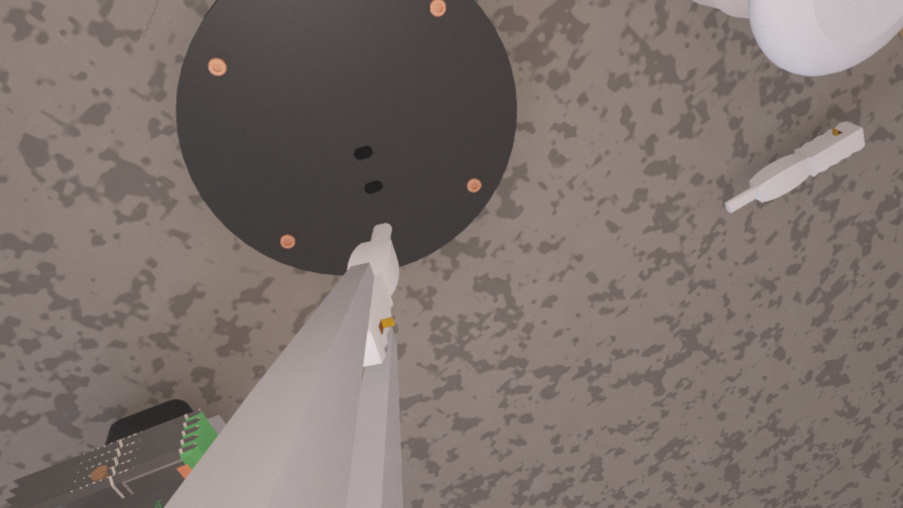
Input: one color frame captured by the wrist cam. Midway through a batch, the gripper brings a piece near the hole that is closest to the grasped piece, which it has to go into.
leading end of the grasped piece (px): (382, 228)
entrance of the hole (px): (373, 187)
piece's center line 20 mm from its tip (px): (374, 266)
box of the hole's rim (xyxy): [364, 180, 382, 194]
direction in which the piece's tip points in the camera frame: [0.00, -0.47, 0.88]
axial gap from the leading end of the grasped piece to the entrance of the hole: 27 mm
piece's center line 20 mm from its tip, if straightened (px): (395, 267)
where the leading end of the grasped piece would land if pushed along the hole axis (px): (369, 188)

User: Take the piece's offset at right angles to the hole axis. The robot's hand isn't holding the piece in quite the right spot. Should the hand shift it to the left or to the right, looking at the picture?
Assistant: It should shift it to the right.

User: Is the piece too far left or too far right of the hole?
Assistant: left

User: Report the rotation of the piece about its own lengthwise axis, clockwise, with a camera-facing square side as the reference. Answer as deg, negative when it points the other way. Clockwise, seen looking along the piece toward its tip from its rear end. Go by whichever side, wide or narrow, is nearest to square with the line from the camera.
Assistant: -28

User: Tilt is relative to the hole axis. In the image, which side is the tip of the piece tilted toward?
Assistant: Right

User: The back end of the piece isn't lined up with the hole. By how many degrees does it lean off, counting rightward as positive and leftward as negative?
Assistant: -13°

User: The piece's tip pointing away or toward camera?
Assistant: away

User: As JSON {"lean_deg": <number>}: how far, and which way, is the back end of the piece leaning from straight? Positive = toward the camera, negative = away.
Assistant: {"lean_deg": 5}
